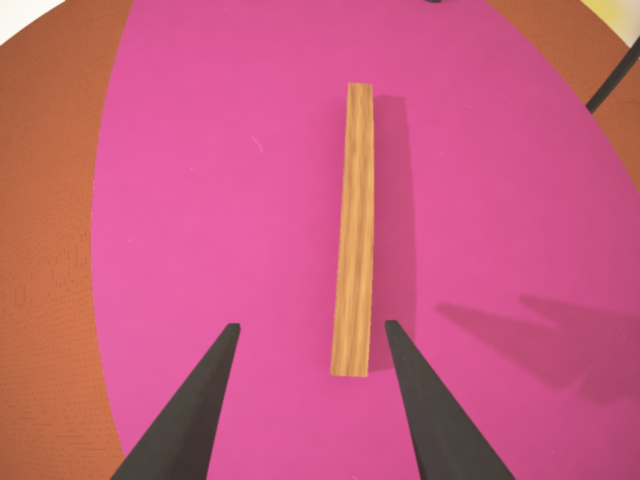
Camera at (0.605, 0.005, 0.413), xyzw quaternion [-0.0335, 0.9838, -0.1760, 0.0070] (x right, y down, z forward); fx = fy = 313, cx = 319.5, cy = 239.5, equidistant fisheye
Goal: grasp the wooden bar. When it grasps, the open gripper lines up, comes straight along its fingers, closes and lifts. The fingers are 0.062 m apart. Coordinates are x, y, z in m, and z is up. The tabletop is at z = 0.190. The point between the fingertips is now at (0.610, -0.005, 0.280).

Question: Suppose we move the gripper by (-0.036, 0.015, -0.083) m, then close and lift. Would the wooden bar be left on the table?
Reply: No.

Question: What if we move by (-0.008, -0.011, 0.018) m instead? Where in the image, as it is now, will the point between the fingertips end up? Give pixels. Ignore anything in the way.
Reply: (334, 295)

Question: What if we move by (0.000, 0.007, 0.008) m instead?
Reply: (310, 342)

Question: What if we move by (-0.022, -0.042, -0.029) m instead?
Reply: (359, 255)

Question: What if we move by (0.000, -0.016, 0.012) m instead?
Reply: (314, 283)

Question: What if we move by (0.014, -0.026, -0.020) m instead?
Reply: (290, 276)
